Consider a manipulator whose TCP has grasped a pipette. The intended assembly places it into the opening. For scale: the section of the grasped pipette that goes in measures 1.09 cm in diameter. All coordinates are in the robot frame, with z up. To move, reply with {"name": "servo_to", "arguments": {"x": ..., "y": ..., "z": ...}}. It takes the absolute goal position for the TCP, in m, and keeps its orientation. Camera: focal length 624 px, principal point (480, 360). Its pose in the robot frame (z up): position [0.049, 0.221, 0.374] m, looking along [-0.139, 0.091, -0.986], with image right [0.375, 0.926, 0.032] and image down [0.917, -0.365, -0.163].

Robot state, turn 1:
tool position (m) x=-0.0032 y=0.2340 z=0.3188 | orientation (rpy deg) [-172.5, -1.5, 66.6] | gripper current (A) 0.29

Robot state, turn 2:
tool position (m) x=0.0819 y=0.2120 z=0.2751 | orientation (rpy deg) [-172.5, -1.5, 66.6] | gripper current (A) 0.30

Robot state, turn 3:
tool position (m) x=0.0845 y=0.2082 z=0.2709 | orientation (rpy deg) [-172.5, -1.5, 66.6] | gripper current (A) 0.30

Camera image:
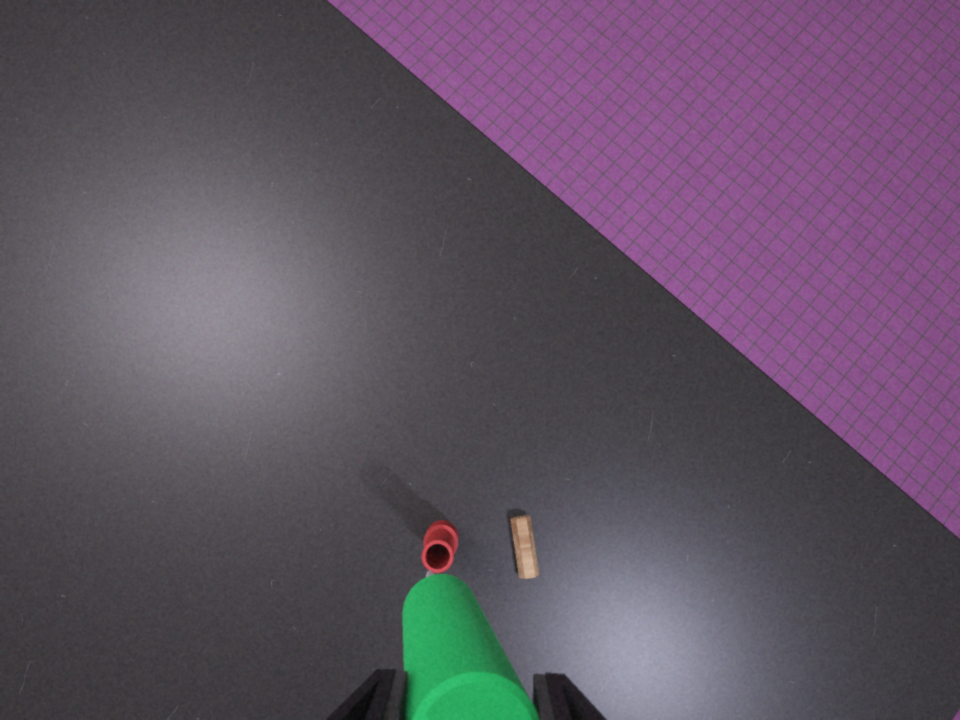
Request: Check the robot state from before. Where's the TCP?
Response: x=0.0845 y=0.2082 z=0.2709
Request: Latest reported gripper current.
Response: 0.30 A
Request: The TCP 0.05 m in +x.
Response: {"name": "servo_to", "arguments": {"x": 0.1345, "y": 0.2082, "z": 0.2709}}
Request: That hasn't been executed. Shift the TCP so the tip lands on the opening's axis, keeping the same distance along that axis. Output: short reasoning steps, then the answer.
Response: Now at x=0.0845 y=0.2082 z=0.2709
Move by x=0.0060 y=-0.0029 z=0.0000
x: 0.0845 + 0.0060 = 0.0905
y: 0.2082 - 0.0029 = 0.2053
z: 0.2709 + 0.0000 = 0.2709
Answer: {"name": "servo_to", "arguments": {"x": 0.0905, "y": 0.2053, "z": 0.2709}}
